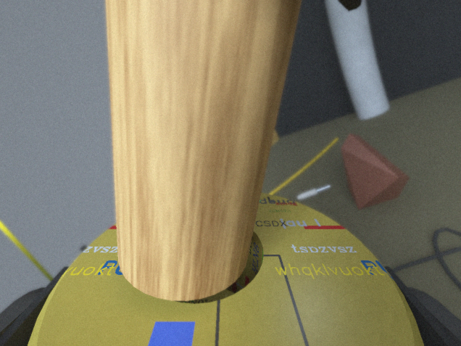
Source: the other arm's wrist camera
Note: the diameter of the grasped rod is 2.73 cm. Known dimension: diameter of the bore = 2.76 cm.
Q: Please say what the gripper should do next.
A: Swing the grasped rod's back end 8° left, pivoting on its tip. Move the grasped rod 4 mm right and 1 mm away from the camera. Then guide it straight in.
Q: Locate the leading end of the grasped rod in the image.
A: (187, 244)
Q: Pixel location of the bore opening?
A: (203, 247)
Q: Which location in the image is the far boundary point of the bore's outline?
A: (199, 215)
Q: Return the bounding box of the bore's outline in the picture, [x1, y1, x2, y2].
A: [139, 215, 263, 302]
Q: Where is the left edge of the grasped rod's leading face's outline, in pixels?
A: (120, 245)
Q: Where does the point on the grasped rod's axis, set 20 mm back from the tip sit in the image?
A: (194, 158)
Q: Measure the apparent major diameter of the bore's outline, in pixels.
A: 124
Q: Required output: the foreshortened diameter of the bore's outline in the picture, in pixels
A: 87
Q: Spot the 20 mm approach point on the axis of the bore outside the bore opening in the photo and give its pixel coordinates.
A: (199, 166)
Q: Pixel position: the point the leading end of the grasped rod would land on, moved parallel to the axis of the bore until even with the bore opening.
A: (187, 251)
